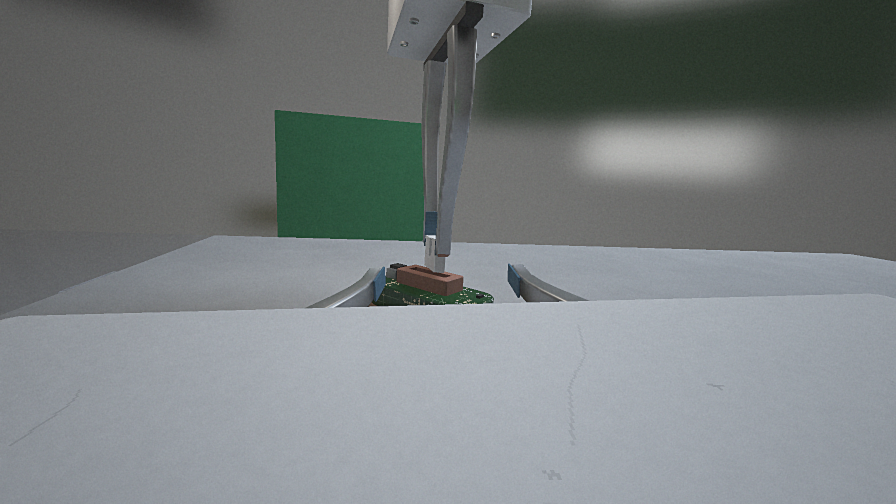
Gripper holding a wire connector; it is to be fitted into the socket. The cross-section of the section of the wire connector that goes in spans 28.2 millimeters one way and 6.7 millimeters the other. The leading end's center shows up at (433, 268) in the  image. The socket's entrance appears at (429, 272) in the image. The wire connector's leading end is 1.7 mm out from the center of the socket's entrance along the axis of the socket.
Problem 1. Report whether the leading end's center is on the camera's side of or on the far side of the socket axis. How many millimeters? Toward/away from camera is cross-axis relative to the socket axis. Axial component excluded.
Hard to tell from this view: somewhere between 6 mm to the camera's side and 5 mm to the far side. A closer look or another angle would help.
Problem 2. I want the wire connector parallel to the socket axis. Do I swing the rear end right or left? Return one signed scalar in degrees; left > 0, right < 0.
1
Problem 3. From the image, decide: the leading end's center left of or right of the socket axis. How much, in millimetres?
Right, 2 mm
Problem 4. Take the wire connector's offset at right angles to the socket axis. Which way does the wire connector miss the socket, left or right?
right
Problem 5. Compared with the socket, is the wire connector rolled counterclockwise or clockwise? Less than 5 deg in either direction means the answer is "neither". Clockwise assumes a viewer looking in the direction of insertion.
Clockwise
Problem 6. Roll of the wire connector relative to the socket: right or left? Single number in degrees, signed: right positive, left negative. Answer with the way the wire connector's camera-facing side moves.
-38
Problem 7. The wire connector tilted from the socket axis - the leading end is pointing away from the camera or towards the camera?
Towards
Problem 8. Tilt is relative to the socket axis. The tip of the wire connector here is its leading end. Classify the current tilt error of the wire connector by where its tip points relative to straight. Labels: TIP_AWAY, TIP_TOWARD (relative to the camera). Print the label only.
TIP_TOWARD
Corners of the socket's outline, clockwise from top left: (408, 268), (416, 266), (451, 275), (444, 277)
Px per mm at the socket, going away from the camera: 0.4
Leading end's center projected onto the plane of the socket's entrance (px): (433, 271)
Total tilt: 5 deg
